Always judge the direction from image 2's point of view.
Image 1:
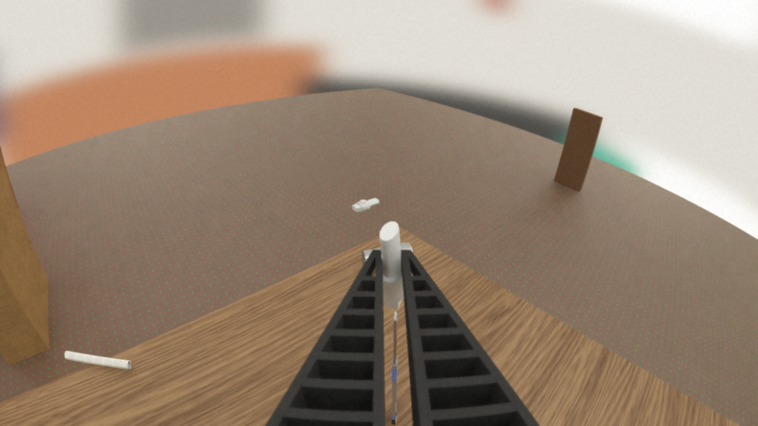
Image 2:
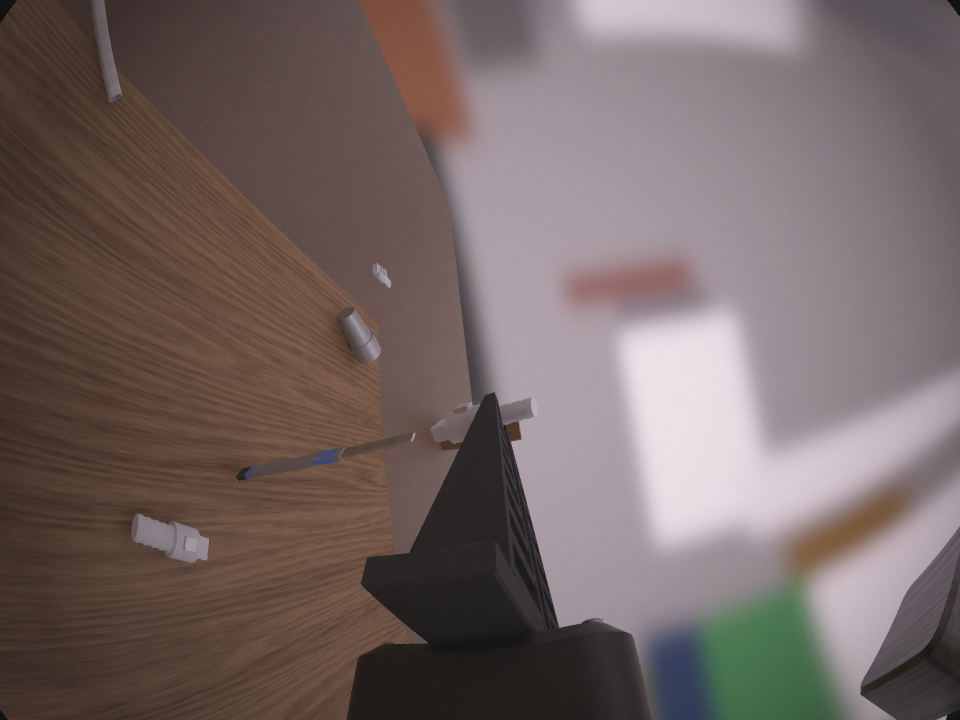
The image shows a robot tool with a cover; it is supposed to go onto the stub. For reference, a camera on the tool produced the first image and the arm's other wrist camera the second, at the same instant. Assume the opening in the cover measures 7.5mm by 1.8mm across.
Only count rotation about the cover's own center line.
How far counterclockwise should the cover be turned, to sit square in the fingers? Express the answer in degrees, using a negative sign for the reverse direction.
19

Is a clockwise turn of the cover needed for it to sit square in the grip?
no
